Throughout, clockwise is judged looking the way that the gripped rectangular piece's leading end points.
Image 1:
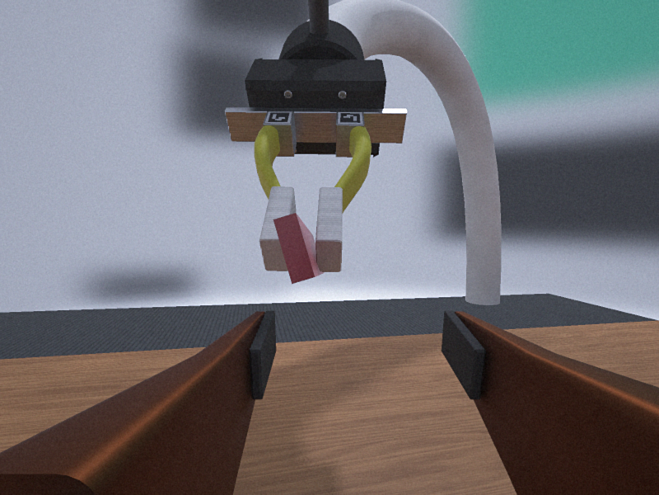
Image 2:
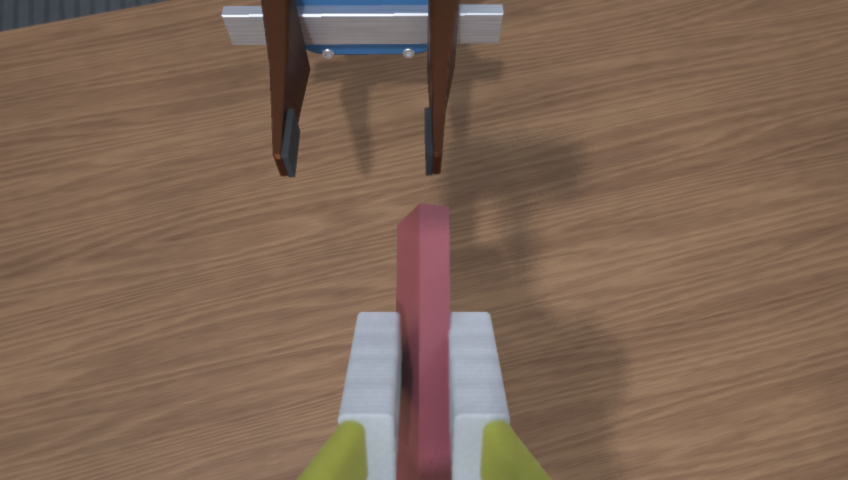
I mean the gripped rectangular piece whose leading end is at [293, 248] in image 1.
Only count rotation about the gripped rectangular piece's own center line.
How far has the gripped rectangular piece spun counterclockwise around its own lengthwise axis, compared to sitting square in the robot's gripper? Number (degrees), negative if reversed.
-18
